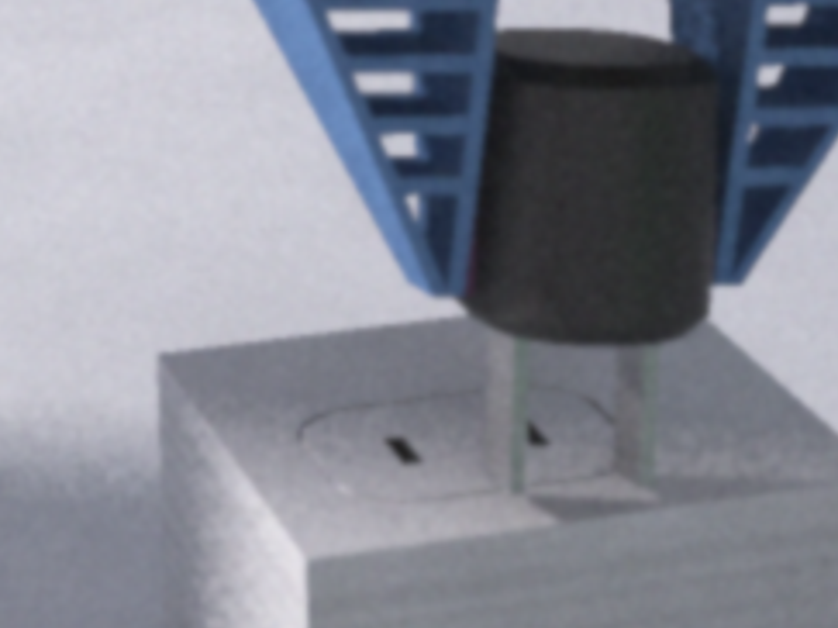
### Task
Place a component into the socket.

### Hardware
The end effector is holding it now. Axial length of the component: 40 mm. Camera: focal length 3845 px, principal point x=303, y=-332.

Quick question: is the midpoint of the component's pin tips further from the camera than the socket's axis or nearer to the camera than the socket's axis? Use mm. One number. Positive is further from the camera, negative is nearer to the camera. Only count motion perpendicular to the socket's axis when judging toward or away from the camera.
-12.8

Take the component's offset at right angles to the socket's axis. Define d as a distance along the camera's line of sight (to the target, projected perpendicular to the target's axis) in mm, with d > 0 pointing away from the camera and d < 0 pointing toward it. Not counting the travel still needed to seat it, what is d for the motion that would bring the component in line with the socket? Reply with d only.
12.8

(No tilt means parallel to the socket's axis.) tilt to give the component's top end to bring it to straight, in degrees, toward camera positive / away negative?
+8.5°

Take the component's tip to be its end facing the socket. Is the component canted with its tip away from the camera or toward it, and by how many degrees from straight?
Tip toward the camera, 8.5°

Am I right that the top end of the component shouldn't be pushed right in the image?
Yes

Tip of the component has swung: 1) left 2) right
1

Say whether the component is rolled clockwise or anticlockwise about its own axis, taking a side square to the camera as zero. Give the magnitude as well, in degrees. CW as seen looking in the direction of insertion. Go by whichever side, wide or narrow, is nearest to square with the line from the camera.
23.0° anticlockwise

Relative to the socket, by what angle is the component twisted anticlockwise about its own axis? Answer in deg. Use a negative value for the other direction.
2.1

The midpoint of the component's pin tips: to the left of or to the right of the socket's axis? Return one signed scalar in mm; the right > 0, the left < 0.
9.4

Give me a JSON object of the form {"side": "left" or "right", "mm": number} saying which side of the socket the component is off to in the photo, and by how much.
{"side": "right", "mm": 9.4}
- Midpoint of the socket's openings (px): x=466, y=441
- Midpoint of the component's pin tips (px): x=569, y=484
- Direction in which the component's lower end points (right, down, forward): [-0.03, 1.00, 0.04]
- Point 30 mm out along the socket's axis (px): x=463, y=137
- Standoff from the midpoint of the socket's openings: 1.1 mm
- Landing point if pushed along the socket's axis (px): x=569, y=496
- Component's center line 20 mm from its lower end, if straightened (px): x=567, y=275
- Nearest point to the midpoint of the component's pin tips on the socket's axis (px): x=466, y=430
